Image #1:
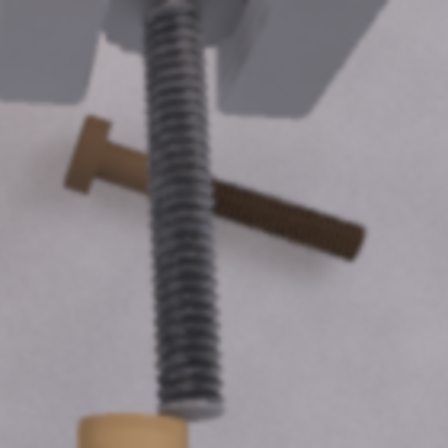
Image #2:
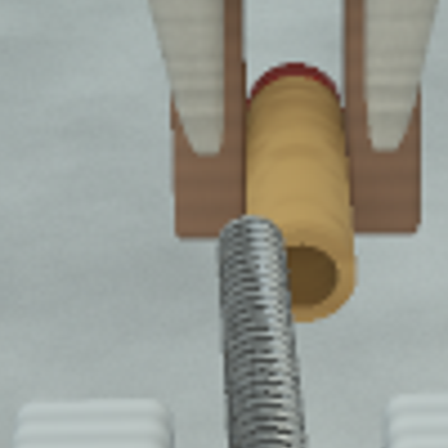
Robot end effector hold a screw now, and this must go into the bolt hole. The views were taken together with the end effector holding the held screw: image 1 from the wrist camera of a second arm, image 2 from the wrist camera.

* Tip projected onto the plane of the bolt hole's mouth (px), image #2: (250, 239)
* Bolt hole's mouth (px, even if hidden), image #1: (132, 423)
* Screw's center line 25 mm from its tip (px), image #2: (266, 434)
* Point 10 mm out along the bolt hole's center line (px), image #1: (135, 317)
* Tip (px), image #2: (250, 241)
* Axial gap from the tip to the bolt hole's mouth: 0.3 mm
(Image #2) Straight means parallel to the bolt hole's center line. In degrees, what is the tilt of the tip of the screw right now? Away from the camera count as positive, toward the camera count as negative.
-3°
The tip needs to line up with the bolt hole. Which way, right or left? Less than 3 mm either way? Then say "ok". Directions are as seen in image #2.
Right
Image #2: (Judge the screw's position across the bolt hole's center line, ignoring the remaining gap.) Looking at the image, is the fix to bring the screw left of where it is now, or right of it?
The fix is to bring it right.
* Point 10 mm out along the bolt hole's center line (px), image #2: (304, 343)
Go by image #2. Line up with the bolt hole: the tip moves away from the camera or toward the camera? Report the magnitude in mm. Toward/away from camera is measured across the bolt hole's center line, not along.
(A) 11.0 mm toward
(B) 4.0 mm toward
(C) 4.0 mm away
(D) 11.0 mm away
C
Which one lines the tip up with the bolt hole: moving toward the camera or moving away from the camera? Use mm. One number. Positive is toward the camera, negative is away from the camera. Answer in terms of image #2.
-4.0
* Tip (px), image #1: (191, 415)
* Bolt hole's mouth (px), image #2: (301, 276)
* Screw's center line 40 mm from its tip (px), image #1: (171, 15)
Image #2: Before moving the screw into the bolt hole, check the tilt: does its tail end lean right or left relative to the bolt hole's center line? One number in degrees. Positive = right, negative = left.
3
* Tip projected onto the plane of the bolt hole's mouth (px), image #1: (190, 418)
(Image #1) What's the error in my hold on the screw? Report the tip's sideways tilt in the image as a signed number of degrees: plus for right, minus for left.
3°
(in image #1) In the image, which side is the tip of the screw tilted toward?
Right
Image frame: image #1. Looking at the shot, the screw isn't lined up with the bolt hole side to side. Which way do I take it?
Left
